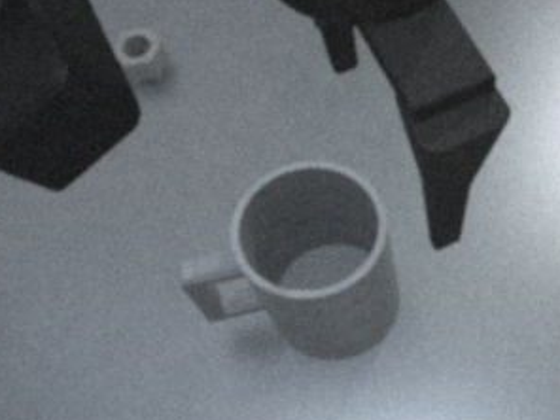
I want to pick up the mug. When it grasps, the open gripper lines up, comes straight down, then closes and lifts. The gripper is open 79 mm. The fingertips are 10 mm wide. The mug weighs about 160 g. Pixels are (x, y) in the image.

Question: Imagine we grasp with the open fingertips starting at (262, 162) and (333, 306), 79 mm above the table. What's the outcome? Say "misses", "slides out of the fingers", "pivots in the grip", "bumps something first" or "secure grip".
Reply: misses
